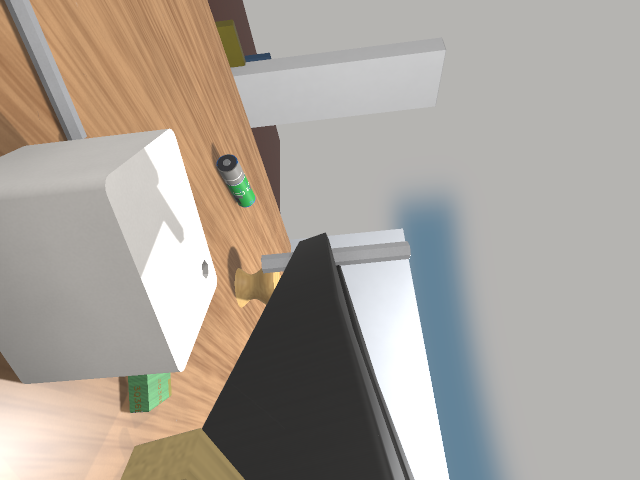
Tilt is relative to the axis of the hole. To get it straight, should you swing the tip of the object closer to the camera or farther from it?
farther
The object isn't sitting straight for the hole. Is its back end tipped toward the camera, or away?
Away
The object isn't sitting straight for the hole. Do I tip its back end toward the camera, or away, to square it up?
Toward
